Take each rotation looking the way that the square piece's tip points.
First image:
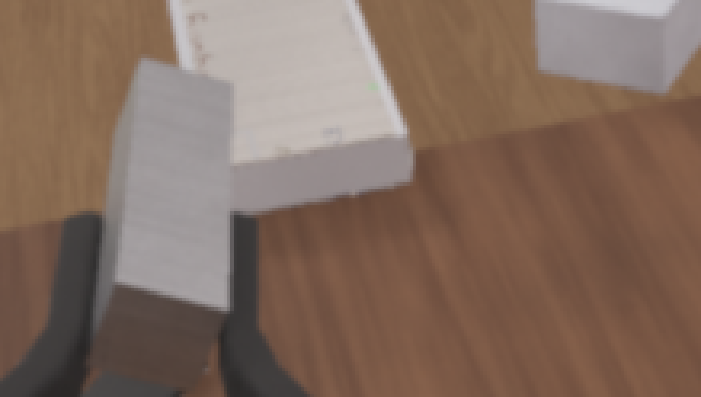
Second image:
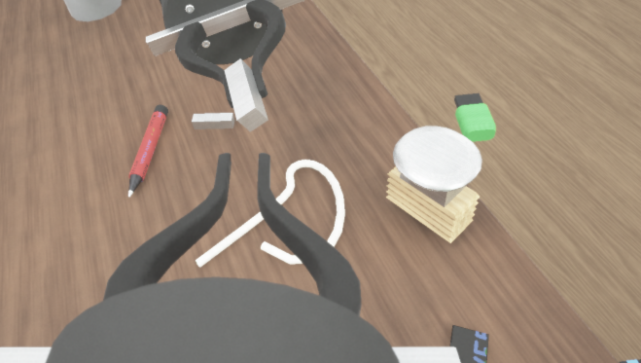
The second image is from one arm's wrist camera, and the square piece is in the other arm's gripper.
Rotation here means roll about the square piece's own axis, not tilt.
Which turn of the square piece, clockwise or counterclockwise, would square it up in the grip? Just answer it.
Counterclockwise
